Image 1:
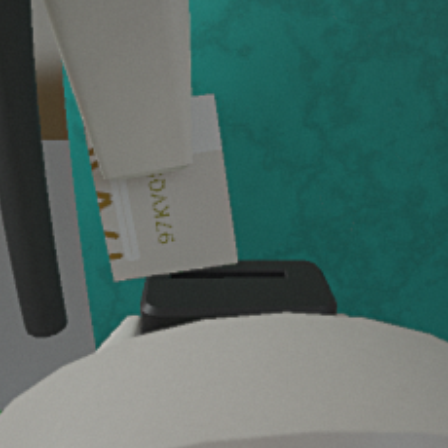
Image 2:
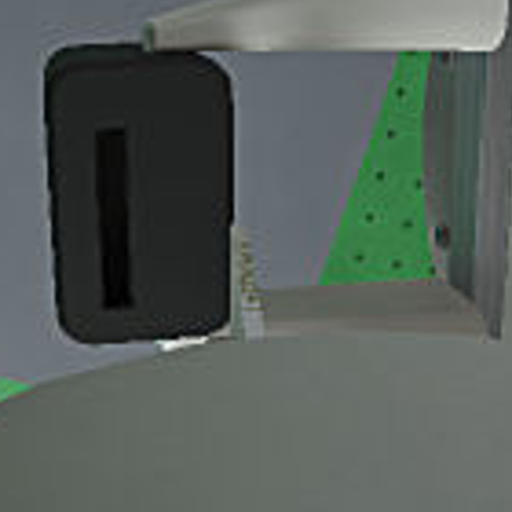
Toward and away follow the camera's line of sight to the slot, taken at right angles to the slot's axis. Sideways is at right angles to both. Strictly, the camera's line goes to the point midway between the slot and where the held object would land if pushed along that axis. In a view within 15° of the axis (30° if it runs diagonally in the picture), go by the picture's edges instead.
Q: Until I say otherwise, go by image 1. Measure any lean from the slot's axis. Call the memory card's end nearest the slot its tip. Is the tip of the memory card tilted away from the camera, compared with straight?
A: No

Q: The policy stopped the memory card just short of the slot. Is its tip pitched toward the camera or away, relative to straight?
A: Its tip is pitched toward the camera.

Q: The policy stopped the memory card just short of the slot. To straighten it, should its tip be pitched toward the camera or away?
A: Its tip should be pitched away from the camera.

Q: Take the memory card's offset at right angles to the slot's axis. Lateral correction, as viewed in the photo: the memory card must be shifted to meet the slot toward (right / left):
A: Right

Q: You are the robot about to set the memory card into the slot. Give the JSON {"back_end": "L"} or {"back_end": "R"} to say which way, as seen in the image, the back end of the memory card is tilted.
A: {"back_end": "L"}

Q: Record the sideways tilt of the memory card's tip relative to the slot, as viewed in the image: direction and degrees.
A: Right, 8°

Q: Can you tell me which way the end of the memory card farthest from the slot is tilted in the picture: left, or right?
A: Left

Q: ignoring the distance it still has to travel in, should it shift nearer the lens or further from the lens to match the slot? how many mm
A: further from the lens, 15.9 mm

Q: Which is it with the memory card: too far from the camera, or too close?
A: Too close to the camera, 15.9 mm.
